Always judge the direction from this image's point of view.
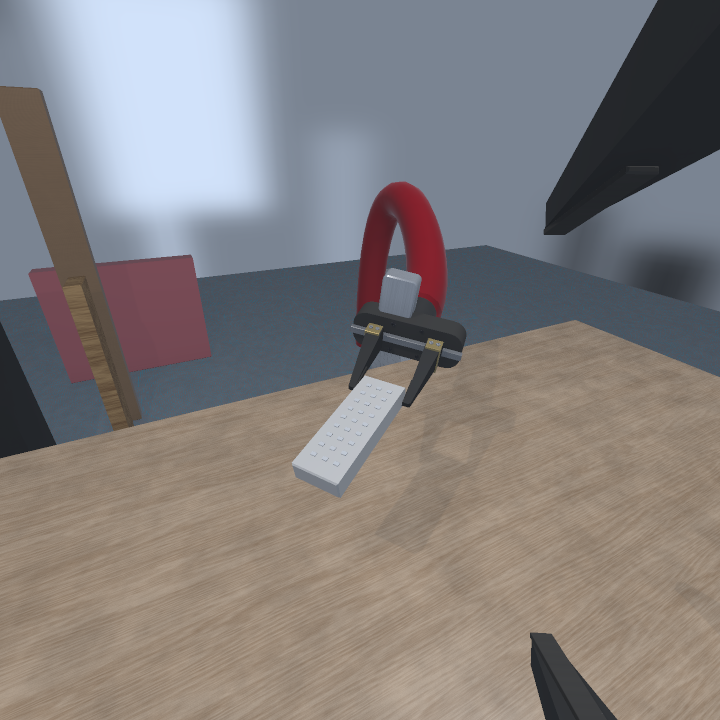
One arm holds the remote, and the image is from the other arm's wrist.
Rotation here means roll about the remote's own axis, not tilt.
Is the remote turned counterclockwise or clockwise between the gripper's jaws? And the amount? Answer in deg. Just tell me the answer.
9° counterclockwise
